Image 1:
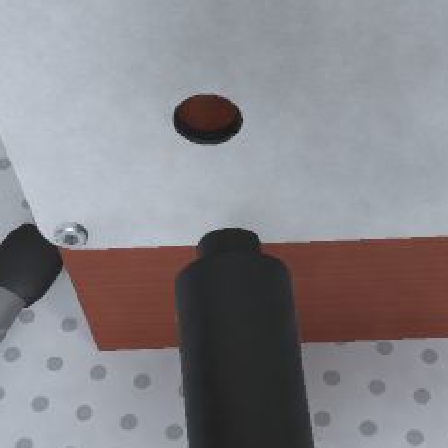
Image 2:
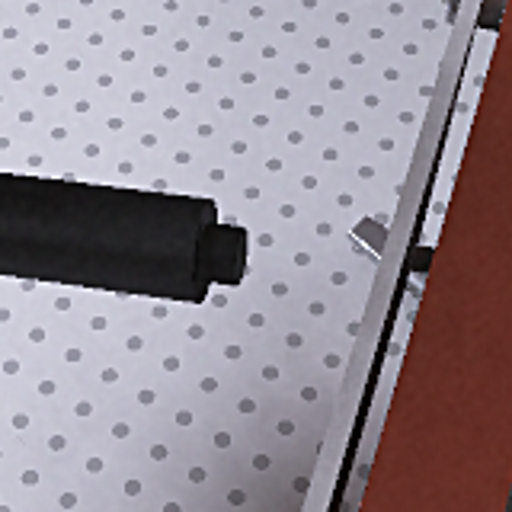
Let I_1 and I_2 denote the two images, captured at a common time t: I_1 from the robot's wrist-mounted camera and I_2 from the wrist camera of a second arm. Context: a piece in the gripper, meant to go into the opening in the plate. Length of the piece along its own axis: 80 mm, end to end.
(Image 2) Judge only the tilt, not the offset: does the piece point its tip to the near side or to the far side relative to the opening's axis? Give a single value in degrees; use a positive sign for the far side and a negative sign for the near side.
-1
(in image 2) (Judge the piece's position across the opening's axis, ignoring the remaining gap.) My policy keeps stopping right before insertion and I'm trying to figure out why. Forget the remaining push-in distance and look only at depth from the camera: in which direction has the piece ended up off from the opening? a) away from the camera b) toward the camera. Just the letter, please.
b
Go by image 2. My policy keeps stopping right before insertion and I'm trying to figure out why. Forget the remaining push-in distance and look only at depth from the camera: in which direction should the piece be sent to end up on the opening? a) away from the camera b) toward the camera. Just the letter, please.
a
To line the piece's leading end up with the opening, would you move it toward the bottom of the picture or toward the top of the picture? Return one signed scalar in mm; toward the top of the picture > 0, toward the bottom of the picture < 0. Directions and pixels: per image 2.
2
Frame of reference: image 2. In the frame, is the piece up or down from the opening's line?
It's down from the line in the frame.
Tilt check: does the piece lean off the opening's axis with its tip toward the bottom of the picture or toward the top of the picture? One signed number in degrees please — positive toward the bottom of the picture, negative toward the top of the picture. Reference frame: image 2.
-6
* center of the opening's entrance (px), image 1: (207, 120)
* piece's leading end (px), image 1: (228, 244)
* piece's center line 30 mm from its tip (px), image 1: (250, 445)
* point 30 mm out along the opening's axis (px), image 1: (210, 287)
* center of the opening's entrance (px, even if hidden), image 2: (386, 279)
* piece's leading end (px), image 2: (242, 257)
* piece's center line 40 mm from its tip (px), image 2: (8, 225)
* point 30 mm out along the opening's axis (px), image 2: (206, 234)
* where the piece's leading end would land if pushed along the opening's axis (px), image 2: (382, 292)
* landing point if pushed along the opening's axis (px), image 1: (225, 118)
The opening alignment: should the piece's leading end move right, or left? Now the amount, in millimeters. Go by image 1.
left, 3 mm
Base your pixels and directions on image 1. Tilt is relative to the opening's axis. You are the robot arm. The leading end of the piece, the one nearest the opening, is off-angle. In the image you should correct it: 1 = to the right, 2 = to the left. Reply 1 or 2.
1
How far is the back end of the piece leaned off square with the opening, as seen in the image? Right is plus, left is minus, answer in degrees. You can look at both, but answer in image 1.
4°
